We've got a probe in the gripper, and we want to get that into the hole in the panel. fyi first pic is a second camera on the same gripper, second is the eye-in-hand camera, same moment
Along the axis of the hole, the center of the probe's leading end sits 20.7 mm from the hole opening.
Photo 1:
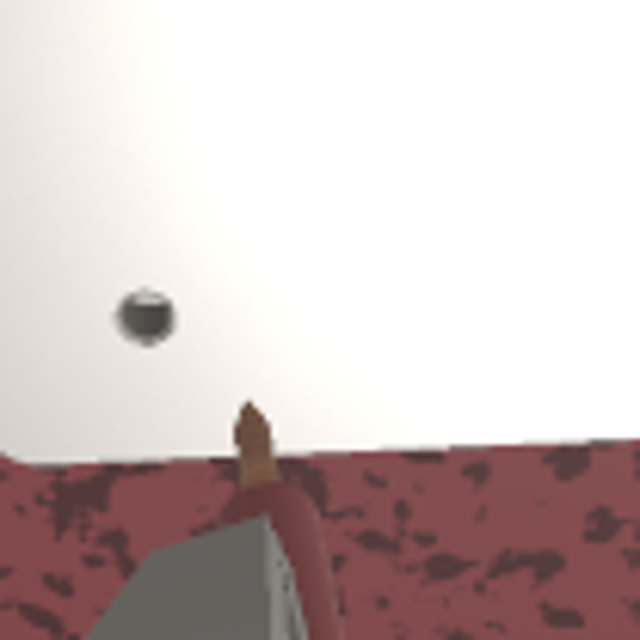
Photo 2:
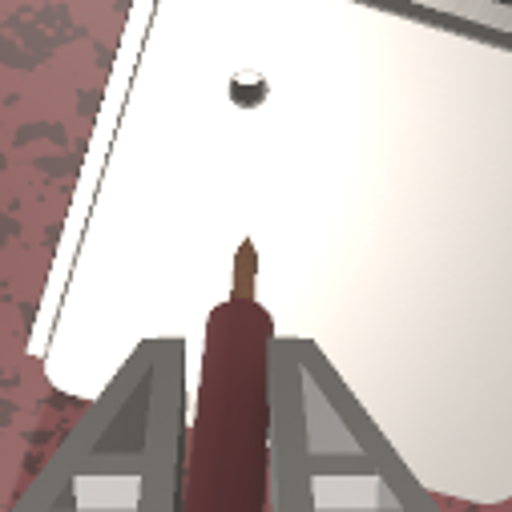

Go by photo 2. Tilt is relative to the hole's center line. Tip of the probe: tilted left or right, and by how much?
Right by 3°
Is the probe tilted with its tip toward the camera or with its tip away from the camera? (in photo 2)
It's tilted 4° with its tip toward the camera.
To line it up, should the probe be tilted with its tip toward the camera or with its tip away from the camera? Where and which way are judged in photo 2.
Tilt it 4° with its tip away from the camera.
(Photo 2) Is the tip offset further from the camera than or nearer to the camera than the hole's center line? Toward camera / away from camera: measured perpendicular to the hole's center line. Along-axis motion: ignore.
Further
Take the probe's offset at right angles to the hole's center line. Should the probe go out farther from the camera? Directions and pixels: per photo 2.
No
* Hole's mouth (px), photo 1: [145, 318]
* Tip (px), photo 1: [247, 402]
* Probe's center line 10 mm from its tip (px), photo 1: [259, 473]
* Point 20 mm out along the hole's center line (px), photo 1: [132, 435]
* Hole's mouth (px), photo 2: [248, 90]
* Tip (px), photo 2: [247, 236]
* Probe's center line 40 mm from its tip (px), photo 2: [226, 485]
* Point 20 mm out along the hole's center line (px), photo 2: [250, 161]
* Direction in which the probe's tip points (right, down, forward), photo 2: [0.06, -0.54, 0.84]
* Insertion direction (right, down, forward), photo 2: [0.00, -0.48, 0.88]
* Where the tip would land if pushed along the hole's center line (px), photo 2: [246, 157]
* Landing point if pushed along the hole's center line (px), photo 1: [248, 284]
